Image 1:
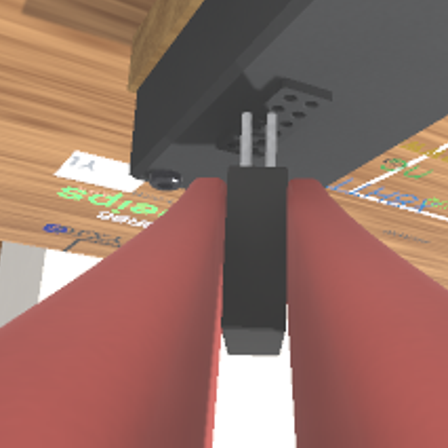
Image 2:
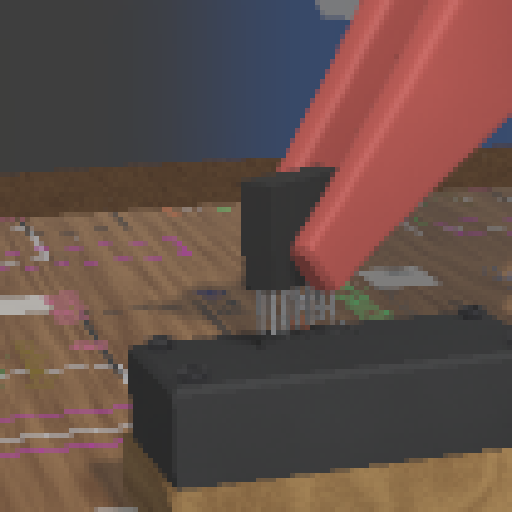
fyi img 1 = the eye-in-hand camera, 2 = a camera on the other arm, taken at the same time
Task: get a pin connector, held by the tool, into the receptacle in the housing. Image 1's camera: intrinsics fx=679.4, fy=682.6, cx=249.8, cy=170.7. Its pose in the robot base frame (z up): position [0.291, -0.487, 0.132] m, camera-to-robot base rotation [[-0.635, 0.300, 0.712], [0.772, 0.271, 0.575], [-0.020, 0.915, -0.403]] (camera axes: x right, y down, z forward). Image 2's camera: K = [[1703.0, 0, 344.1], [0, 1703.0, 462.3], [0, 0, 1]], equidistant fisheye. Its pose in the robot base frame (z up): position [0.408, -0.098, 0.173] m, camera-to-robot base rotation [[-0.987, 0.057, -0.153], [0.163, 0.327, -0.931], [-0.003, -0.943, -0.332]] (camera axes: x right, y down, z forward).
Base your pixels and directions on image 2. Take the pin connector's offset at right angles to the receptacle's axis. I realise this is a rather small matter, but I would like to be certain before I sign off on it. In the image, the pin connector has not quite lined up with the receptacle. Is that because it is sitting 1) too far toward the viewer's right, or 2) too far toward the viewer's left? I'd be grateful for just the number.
2
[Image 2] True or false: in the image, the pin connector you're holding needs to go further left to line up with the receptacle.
False
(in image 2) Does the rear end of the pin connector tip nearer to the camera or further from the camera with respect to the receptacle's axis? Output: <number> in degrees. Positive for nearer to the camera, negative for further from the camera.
0
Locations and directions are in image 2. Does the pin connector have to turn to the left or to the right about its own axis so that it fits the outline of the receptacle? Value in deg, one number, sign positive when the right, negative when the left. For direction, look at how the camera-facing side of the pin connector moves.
-28
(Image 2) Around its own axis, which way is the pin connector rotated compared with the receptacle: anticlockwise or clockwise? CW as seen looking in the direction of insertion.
anticlockwise
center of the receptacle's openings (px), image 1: (270, 126)
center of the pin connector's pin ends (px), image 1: (259, 141)
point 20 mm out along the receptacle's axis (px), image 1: (268, 253)
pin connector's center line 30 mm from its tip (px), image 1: (253, 340)
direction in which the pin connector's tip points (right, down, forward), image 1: [0.03, -0.92, 0.39]
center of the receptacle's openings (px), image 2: (308, 331)
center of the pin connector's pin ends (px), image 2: (297, 323)
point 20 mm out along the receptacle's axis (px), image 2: (307, 234)
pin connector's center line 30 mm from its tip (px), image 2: (293, 176)
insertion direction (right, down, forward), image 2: [0.00, 0.94, 0.33]
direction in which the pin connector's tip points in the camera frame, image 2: [0.02, 0.94, 0.33]
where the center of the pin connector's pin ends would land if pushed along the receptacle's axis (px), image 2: (297, 332)
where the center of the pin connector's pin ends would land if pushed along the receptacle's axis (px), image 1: (259, 131)
